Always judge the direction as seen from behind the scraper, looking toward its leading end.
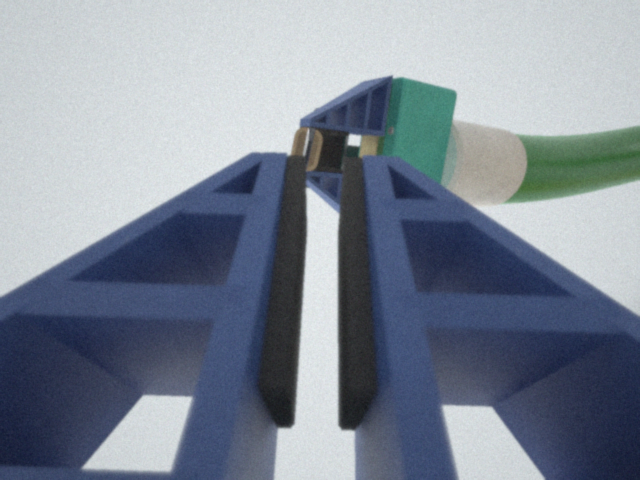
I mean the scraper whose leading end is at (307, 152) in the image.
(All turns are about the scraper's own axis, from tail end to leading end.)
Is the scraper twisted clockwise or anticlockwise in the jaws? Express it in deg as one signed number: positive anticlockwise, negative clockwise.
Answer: 7

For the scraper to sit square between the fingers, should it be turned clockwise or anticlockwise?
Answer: Clockwise

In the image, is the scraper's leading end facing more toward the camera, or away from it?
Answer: Toward
